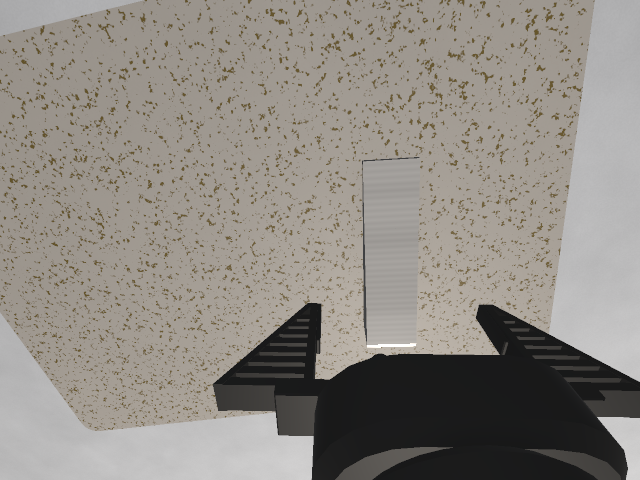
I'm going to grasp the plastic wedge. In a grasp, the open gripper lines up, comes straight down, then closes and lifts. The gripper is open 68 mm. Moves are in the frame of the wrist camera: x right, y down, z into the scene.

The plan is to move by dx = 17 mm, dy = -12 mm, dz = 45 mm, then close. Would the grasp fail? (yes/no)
no

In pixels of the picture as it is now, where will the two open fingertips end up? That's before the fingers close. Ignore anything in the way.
(350, 272) and (468, 272)

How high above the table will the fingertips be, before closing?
5 mm

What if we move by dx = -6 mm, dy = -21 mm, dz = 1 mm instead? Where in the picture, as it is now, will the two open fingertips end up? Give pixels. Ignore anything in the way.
(307, 261) and (461, 262)

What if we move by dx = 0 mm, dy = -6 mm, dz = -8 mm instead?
(321, 300) and (486, 301)
